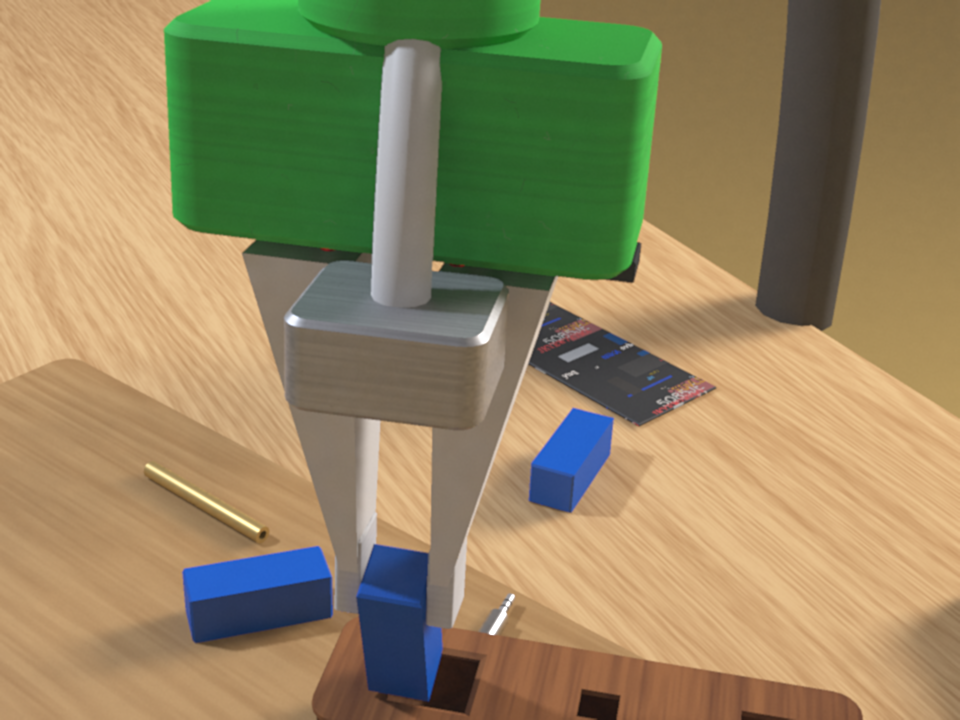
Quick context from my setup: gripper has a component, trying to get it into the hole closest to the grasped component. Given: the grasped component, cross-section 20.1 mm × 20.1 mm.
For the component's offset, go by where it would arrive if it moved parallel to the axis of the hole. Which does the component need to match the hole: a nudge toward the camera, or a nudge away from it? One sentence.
It needs a nudge away from the camera.

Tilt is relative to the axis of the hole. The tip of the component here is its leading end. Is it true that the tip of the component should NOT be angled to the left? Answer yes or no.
no

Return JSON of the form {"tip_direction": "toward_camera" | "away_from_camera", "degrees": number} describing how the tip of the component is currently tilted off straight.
{"tip_direction": "away_from_camera", "degrees": 16}

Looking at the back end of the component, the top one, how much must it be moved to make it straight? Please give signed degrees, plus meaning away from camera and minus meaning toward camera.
+16°

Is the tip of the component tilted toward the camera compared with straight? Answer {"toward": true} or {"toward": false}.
{"toward": false}

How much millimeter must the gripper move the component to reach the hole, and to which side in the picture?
9 mm to the right
